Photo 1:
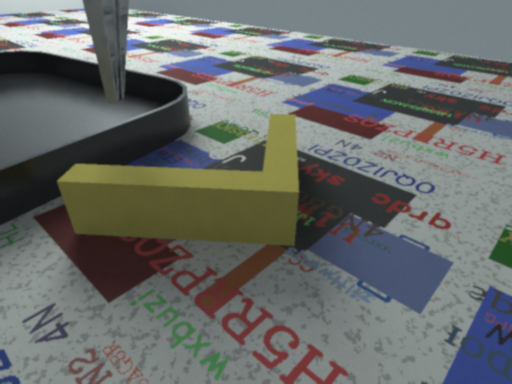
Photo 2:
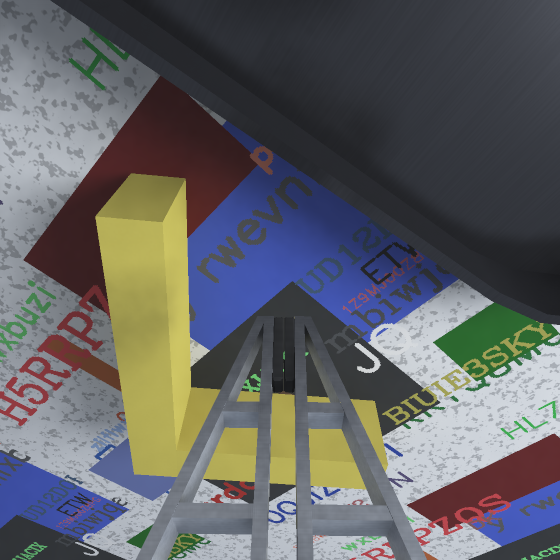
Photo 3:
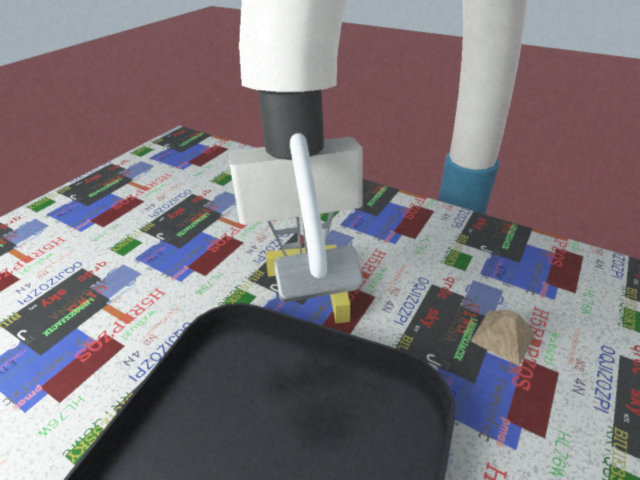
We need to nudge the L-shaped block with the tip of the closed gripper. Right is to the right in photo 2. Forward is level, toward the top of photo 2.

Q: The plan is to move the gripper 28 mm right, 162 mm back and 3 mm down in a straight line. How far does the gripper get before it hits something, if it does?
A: All the way
